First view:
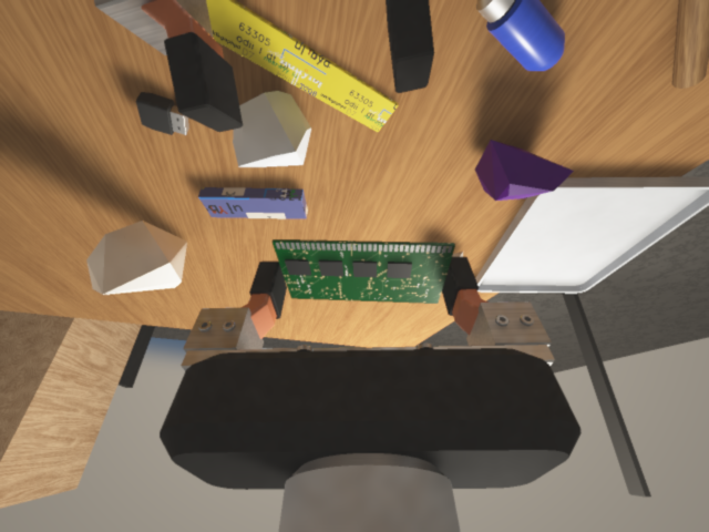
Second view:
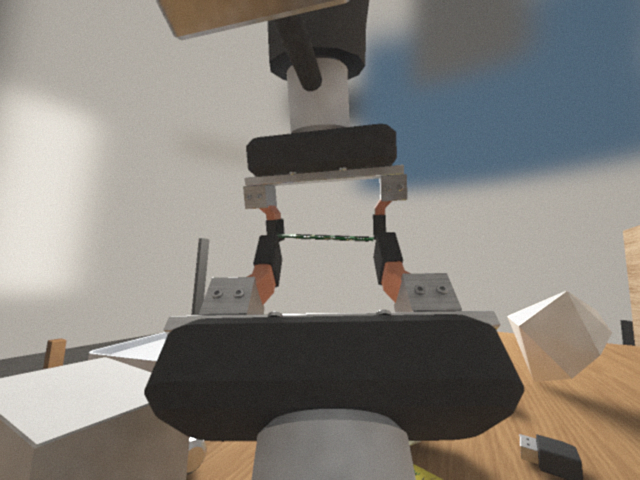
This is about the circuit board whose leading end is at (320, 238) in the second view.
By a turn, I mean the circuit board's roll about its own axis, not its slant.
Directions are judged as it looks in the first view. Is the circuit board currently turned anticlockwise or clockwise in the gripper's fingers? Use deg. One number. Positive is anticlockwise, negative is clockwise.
-4
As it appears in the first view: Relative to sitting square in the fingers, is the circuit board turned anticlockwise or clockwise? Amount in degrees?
4° clockwise
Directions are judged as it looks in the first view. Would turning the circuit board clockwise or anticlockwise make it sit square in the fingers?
Anticlockwise
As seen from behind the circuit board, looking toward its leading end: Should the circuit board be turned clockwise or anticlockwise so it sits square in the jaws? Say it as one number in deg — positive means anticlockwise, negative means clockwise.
-4
